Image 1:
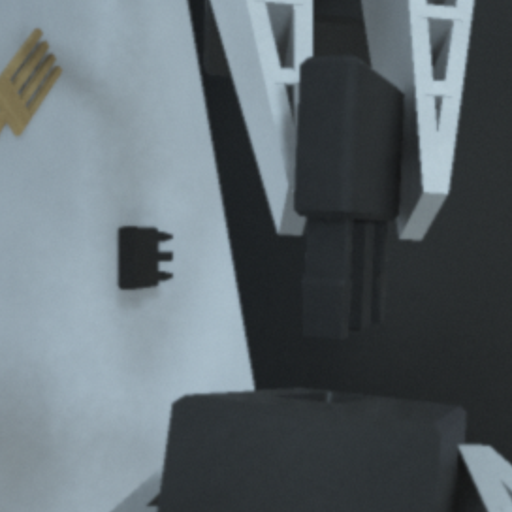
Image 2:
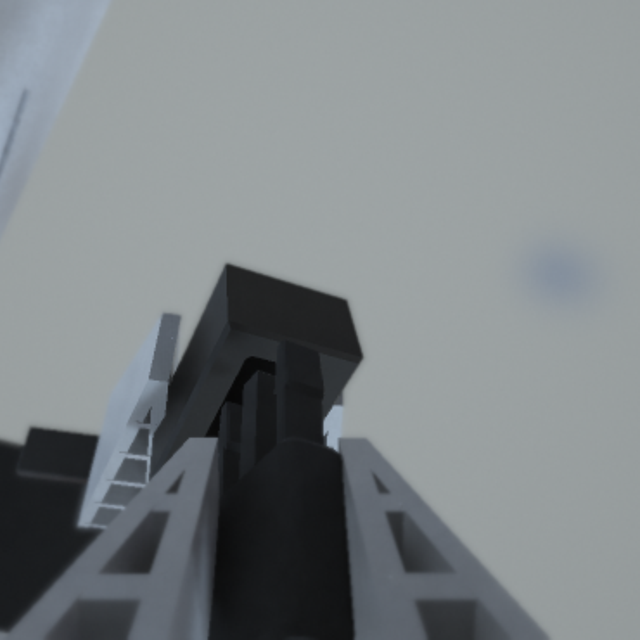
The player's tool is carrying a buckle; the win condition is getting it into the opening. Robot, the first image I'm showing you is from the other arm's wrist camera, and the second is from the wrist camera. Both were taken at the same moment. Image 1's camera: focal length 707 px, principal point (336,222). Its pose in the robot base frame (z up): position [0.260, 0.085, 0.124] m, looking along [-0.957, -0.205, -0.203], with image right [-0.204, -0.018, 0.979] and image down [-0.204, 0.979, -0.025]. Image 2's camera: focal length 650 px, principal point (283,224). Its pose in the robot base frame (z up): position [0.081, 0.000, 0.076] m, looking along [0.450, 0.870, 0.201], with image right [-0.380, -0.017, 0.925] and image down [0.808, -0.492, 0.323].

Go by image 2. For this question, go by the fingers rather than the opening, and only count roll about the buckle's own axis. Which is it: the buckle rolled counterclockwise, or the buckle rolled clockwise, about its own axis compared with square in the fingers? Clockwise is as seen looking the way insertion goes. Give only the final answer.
Clockwise
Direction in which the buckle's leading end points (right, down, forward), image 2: [0.00, -0.66, 0.75]
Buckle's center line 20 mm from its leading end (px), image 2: (266,503)
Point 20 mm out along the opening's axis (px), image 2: (246,500)
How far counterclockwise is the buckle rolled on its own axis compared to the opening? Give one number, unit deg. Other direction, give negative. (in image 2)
-6
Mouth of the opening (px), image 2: (241,407)
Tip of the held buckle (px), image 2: (268,381)
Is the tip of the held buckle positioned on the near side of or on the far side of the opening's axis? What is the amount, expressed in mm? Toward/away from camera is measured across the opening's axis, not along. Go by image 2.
Near side, 16 mm
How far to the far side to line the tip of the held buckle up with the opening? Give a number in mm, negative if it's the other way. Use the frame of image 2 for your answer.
16
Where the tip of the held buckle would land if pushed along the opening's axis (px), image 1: (339,392)
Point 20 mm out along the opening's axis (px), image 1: (343,247)
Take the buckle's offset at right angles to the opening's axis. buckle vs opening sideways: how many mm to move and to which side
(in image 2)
5 mm, left
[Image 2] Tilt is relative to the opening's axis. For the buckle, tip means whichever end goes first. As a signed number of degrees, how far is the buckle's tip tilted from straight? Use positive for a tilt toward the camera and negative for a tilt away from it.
+10°
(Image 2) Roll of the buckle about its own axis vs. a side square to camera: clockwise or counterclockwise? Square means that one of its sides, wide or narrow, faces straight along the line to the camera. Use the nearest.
Clockwise
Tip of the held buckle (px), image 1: (345,327)
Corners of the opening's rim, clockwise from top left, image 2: (247,354), (287,365), (236,454), (199,446)
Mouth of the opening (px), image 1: (329,396)
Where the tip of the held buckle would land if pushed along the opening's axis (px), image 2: (264,340)
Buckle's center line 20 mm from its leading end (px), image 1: (351,200)
